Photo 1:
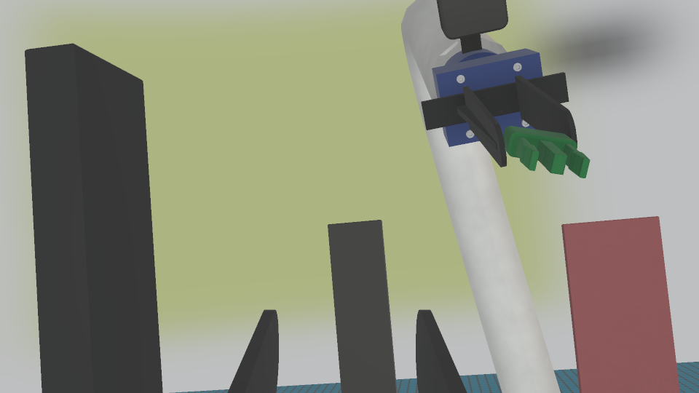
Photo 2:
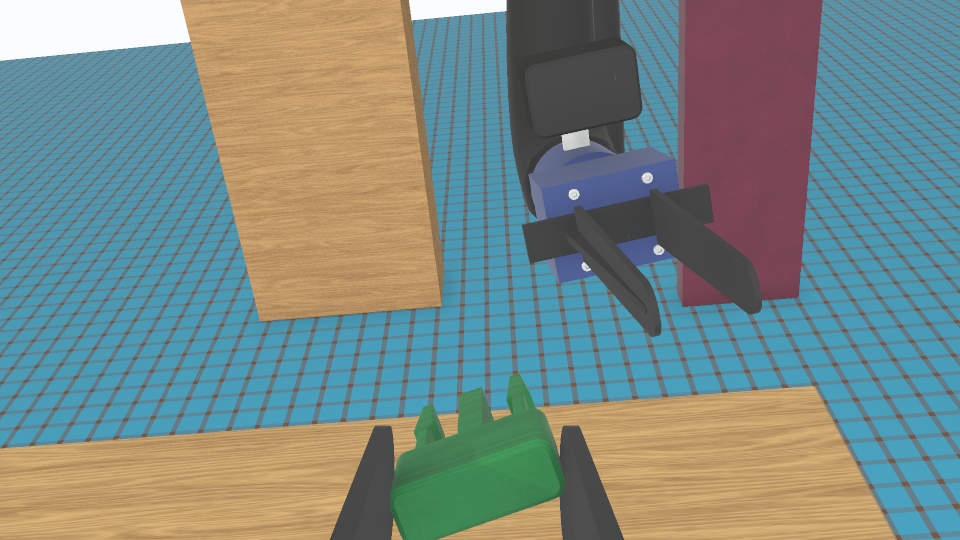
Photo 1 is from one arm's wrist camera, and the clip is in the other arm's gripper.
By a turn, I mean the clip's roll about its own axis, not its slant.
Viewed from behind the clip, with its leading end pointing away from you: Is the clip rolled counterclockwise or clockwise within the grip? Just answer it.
counterclockwise
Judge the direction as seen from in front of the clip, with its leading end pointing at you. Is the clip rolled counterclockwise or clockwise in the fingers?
clockwise
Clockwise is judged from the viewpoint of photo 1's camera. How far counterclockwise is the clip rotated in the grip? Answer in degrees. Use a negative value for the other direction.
-20
